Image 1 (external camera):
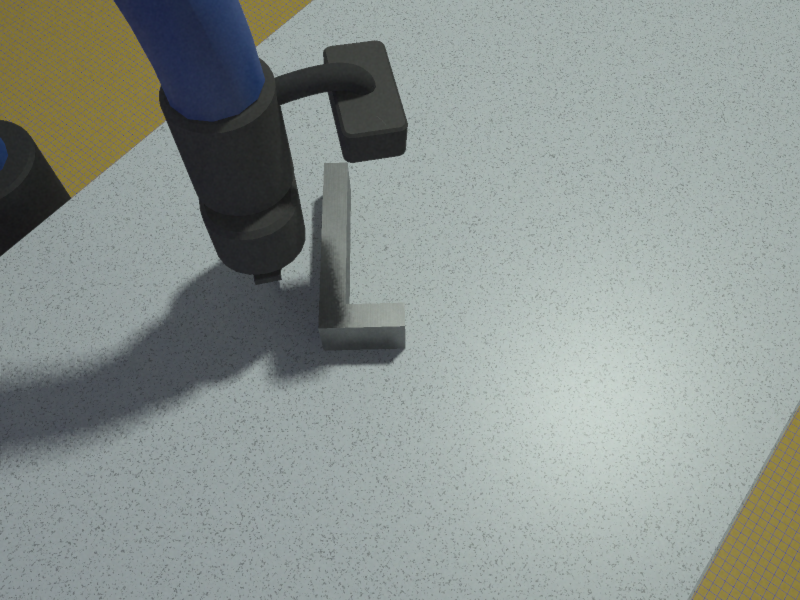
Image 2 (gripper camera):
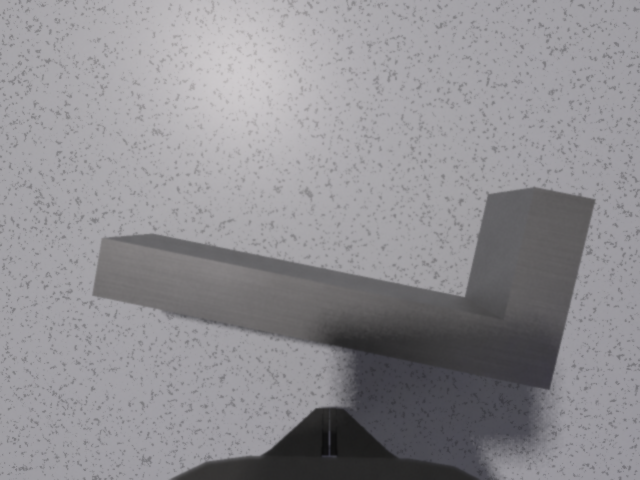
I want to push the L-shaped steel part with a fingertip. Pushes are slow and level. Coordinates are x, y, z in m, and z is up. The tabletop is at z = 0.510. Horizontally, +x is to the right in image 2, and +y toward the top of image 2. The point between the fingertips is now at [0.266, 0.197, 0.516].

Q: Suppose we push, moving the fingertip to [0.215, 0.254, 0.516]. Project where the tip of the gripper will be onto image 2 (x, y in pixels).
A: [189, 265]

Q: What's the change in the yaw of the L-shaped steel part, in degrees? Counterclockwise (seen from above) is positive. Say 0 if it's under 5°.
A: -12
